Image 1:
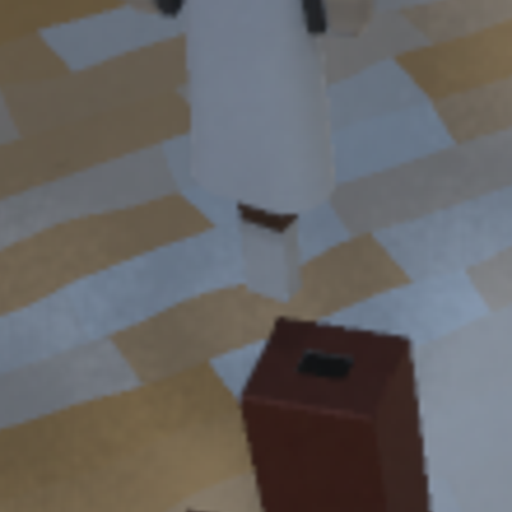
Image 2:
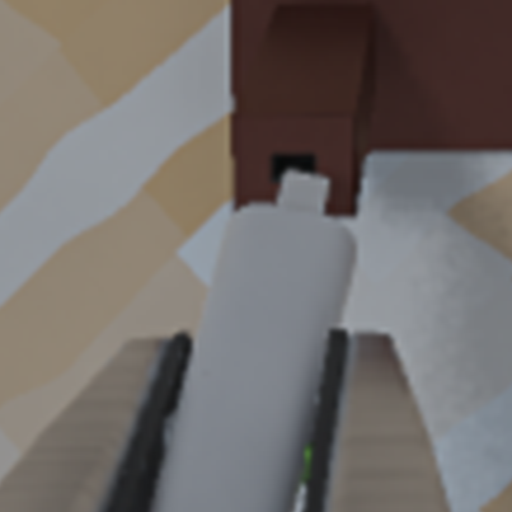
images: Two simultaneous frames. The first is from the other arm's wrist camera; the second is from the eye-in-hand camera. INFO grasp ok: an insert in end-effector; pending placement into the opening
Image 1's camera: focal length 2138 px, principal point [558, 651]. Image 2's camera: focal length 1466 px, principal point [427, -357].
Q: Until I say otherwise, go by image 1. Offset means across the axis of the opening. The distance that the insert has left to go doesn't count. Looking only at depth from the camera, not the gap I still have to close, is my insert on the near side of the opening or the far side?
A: It's on the near side.

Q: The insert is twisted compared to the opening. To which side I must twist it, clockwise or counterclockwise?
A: Counterclockwise

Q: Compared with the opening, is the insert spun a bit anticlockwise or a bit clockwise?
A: clockwise

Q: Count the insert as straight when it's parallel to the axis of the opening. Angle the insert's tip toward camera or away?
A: away

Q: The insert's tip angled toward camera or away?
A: toward

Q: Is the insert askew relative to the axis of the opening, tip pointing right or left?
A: left
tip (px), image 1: [274, 289]
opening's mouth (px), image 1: [324, 365]
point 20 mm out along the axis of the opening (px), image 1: [299, 212]
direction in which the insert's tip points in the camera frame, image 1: [-0.03, 0.68, 0.73]
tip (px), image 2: [306, 185]
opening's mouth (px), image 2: [293, 168]
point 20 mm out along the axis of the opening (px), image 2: [273, 243]
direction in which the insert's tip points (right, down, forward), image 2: [0.05, -0.13, 0.99]
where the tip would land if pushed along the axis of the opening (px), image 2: [316, 143]
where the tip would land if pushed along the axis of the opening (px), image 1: [291, 380]

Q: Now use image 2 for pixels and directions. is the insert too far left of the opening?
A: no
